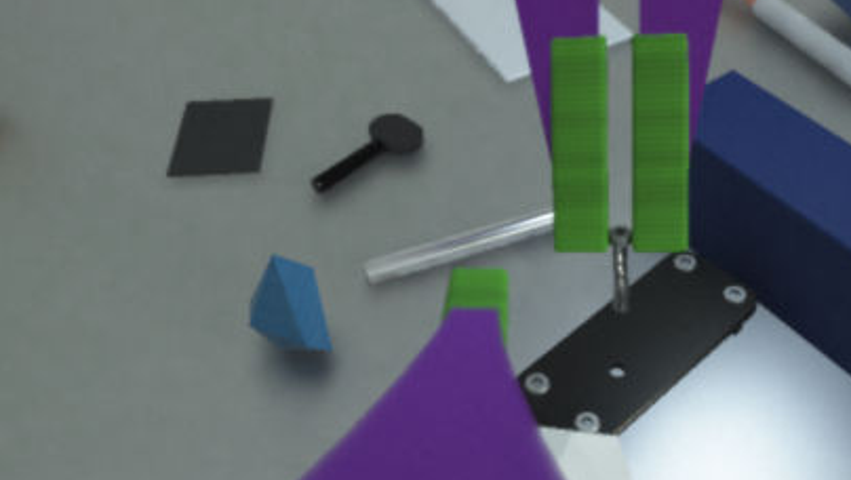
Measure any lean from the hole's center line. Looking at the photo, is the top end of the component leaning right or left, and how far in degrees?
Left, 4°
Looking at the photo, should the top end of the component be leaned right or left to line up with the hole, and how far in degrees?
Right, 4°
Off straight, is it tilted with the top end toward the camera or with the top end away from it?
Top away
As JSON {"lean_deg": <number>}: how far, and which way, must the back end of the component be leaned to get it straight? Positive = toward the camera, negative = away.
{"lean_deg": 5}
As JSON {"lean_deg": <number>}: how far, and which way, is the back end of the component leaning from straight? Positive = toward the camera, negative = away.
{"lean_deg": -5}
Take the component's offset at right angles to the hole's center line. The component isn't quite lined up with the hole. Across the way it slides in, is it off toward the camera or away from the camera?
away
